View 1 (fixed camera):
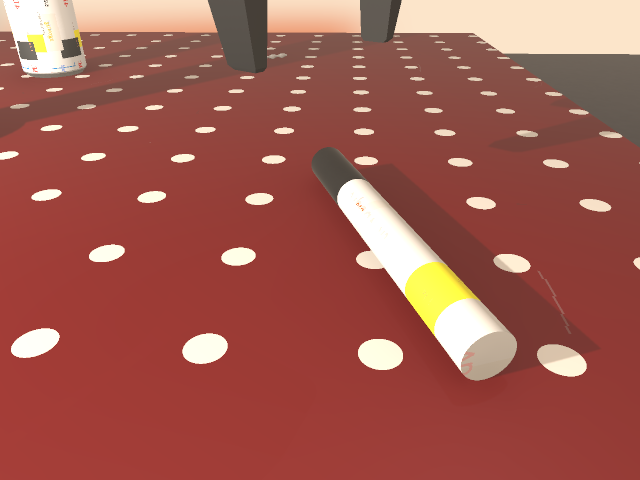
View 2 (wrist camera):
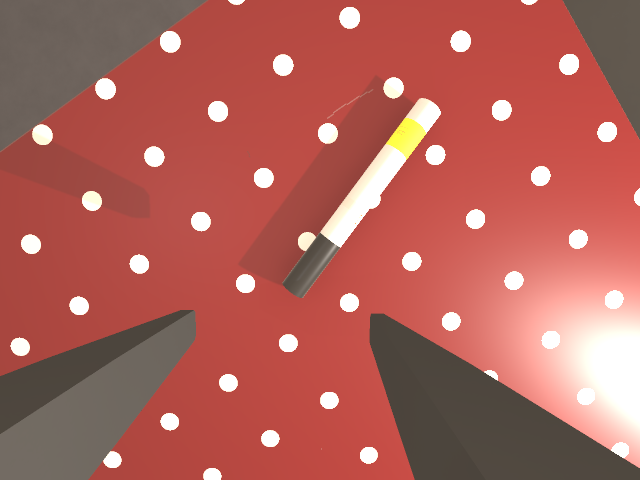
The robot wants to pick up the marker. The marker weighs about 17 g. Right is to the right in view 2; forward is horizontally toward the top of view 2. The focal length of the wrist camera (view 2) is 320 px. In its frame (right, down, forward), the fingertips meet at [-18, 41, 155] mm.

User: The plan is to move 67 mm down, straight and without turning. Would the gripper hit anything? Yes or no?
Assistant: Yes
